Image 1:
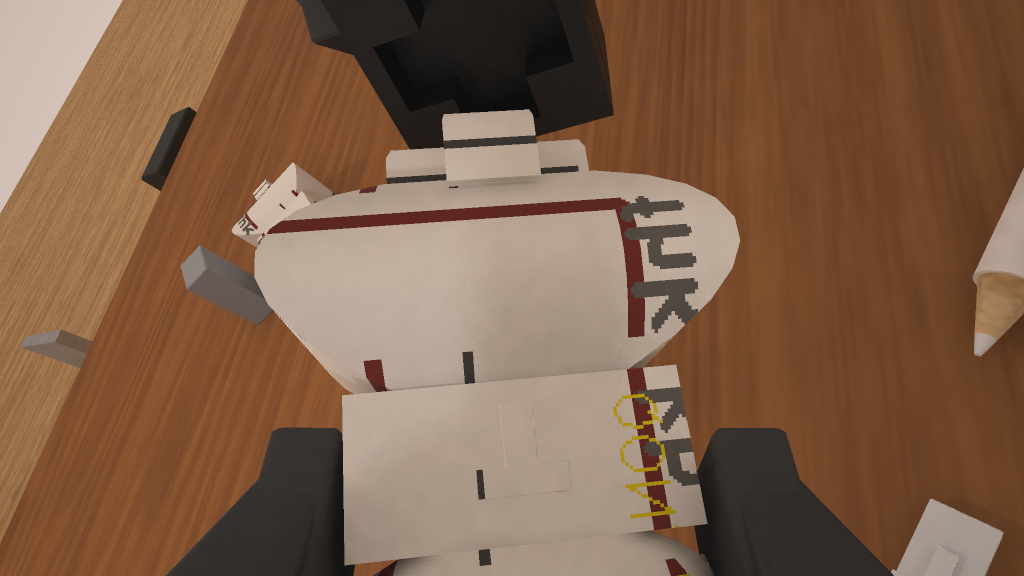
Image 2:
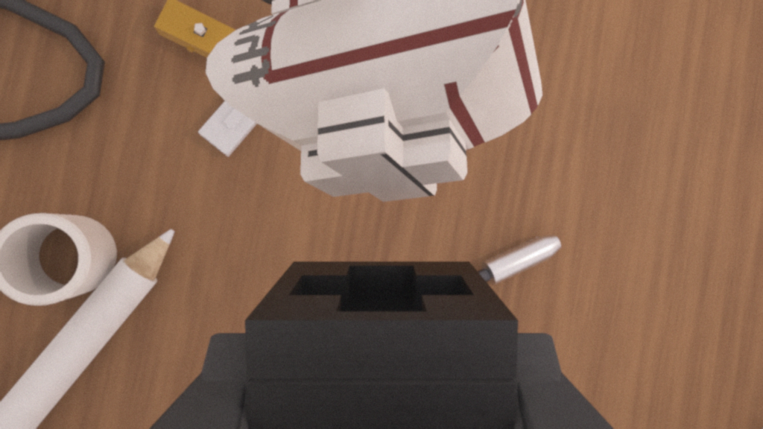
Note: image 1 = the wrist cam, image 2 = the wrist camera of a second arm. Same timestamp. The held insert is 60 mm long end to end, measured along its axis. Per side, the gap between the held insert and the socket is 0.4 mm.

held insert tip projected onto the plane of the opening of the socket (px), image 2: (384, 272)
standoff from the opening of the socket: 16 mm

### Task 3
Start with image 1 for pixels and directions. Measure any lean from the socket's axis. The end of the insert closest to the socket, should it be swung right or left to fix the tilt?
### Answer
It should be swung right.
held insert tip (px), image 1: (485, 165)

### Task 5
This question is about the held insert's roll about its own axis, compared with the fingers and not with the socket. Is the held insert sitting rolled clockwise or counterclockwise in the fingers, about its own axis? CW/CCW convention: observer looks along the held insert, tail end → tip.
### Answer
clockwise
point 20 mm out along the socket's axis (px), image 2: (381, 153)
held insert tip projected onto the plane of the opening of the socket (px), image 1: (490, 99)
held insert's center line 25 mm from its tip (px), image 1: (503, 342)
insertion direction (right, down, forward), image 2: [0.00, 0.99, 0.12]

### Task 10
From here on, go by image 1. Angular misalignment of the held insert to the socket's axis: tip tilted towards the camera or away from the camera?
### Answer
towards

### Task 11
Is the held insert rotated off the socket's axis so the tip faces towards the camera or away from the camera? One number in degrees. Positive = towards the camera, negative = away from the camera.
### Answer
18
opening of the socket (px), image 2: (381, 284)
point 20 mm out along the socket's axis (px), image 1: (463, 142)
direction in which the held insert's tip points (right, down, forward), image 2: [0.01, 0.97, -0.24]
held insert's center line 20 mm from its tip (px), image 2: (382, 71)

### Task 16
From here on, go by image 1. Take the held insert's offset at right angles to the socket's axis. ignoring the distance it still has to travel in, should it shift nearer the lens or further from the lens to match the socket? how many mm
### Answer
nearer the lens, 7 mm

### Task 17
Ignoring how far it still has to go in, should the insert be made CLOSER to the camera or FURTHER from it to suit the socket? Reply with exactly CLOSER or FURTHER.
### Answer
CLOSER
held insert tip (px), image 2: (384, 180)

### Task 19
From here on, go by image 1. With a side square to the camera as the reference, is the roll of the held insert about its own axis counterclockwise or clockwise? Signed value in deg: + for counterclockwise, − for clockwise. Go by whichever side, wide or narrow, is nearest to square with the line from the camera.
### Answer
-4

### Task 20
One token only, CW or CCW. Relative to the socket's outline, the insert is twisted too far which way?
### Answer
CW

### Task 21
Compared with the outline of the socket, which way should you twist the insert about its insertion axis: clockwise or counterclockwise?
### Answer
Twist it counterclockwise.
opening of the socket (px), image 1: (474, 54)

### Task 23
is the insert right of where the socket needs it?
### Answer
yes

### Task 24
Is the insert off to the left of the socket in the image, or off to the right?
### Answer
It's off to the right.
